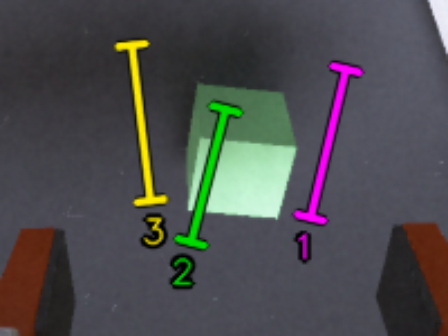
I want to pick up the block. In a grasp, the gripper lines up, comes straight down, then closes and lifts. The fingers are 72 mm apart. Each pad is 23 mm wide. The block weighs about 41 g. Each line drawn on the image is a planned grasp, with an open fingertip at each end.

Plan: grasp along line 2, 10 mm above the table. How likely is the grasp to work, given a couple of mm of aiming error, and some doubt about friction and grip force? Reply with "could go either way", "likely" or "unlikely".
unlikely
